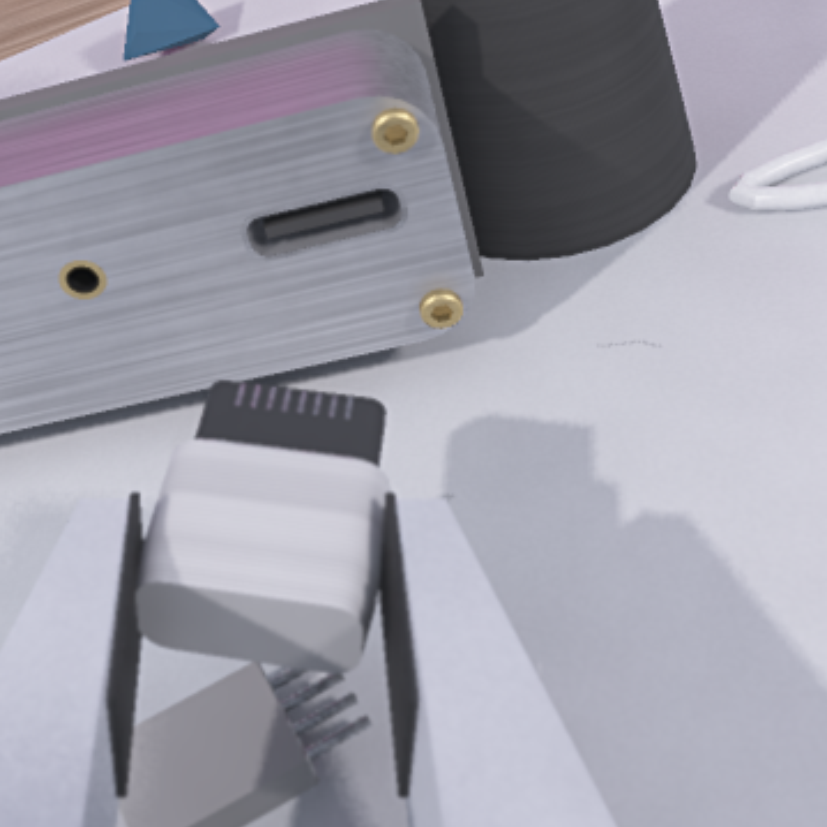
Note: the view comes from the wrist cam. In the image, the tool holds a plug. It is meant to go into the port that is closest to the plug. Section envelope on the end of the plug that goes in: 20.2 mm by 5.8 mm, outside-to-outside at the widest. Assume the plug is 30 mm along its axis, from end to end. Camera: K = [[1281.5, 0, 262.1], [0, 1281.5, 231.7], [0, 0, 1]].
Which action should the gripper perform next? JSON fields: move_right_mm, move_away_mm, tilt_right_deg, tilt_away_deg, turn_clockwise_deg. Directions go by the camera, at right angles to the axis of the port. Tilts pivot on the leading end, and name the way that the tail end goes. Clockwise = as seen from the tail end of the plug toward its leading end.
{"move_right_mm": 4.5, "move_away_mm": -2.4, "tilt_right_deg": 10, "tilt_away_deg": -3, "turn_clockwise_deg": -16}
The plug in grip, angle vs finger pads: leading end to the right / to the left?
right
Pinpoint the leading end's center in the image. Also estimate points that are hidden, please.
x=297, y=405
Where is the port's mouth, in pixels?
x=324, y=222
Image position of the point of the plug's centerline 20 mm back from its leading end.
x=266, y=544
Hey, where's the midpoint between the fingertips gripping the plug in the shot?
x=262, y=540
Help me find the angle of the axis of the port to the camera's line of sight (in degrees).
33
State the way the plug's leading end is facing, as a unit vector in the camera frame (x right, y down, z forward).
[0.18, -0.59, 0.79]
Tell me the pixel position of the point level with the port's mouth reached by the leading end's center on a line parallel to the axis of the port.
x=291, y=239
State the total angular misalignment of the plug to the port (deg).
11
